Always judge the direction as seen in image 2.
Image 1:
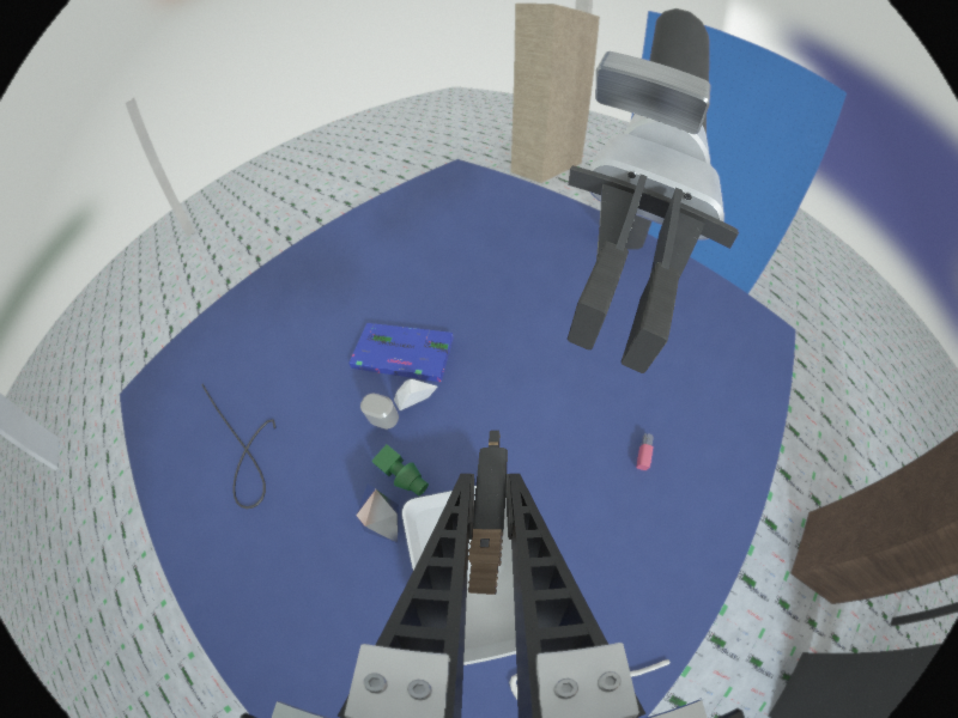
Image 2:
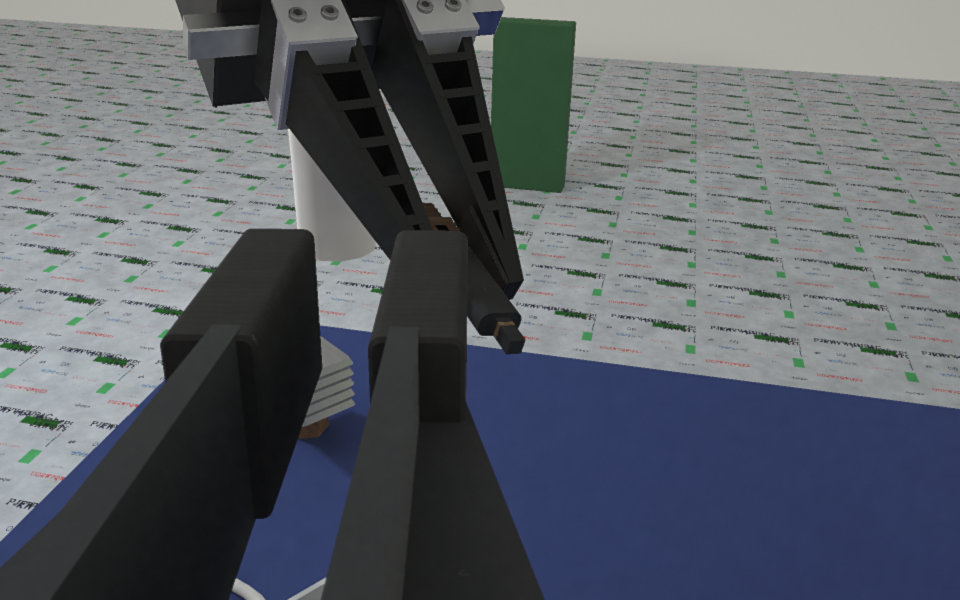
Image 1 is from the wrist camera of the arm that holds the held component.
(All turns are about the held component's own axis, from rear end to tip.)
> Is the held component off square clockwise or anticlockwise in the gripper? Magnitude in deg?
Clockwise, 10°

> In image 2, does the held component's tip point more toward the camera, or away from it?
Toward
